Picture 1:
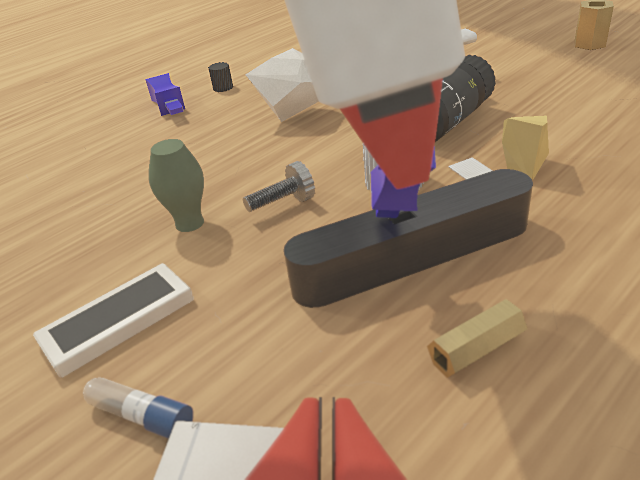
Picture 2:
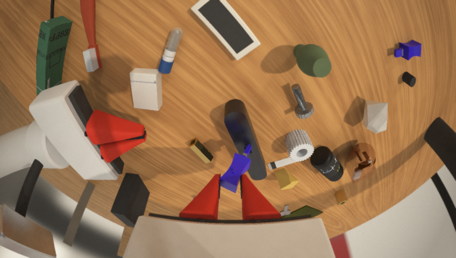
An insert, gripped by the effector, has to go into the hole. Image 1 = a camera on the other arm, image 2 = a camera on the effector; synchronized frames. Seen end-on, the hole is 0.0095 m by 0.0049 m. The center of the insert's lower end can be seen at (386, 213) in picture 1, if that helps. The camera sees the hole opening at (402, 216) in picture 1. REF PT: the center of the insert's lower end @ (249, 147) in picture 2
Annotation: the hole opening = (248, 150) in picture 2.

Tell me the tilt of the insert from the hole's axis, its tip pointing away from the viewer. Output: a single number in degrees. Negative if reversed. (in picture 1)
26
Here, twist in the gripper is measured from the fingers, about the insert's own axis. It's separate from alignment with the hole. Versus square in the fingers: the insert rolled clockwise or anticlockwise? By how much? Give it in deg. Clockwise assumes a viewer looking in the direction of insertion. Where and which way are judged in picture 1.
1 degree clockwise
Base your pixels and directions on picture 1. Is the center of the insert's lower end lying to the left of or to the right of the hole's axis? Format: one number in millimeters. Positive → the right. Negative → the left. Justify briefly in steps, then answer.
Tip at (386, 213), hole at (402, 216)
Gap along the axis ≈ 1.5 mm
Pushed straight in, it lands at (386, 217)
Its miss has a component of 16.1 px to the left
Scale that way ≈ 2.57 px/mm
Offset = 16.1 / 2.57 = 6.3 mm
Answer: -6.3
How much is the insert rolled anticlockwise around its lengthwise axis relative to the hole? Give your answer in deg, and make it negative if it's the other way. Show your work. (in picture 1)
Across its tip, its midline runs from (377, 213) to (395, 214)
Matched to the hole, that would run from (378, 216) to (394, 211)
So it's rolled about 23° clockwise
Answer: -23
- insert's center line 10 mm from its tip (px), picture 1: (390, 201)
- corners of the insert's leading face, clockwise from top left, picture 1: (377, 210), (395, 210), (395, 217), (377, 217)
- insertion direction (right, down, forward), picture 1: [0.11, 0.78, 0.61]
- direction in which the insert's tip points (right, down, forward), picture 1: [-0.05, 0.42, 0.90]
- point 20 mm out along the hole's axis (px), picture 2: (249, 165)
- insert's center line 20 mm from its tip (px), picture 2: (241, 162)
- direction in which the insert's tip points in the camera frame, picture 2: [0.46, -0.66, 0.59]
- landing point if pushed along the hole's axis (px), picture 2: (249, 146)
